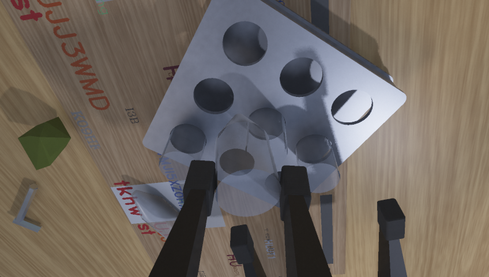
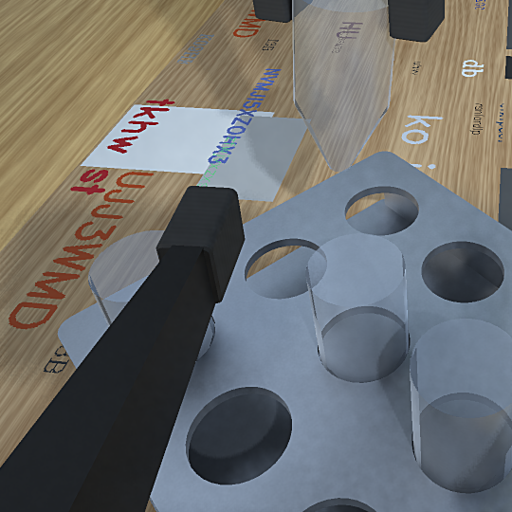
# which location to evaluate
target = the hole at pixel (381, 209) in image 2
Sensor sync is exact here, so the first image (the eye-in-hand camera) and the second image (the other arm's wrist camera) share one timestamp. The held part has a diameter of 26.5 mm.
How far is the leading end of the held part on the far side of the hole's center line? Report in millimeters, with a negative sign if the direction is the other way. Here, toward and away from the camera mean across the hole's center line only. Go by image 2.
-24
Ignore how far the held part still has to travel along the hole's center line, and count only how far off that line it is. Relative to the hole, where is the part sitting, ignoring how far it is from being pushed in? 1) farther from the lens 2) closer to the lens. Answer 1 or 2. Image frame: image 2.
2
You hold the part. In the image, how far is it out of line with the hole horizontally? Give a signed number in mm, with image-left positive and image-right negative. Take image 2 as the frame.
+12 mm
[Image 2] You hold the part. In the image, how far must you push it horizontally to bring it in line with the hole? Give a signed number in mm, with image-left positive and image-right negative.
-12 mm
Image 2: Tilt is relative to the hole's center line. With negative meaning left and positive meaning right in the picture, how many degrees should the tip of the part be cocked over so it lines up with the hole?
6.8°
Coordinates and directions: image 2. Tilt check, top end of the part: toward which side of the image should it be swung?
Left
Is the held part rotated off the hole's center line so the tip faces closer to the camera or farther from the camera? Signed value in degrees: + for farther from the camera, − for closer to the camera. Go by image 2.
2.9
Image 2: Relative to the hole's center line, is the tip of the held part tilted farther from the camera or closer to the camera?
Farther
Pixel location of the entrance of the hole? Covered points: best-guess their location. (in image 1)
(244, 44)
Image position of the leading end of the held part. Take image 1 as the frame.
(238, 118)
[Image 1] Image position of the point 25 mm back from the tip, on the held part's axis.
(242, 146)
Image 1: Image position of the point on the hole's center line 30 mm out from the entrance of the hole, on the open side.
(242, 64)
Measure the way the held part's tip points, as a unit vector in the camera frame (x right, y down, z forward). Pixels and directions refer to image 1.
[-0.08, -0.58, 0.81]
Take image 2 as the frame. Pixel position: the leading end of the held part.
(339, 164)
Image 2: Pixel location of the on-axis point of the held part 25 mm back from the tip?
(342, 95)
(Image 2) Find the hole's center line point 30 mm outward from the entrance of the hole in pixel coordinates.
(377, 143)
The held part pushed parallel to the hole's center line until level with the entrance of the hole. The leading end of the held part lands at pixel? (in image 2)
(350, 260)
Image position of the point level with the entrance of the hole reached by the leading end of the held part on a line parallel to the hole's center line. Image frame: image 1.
(242, 85)
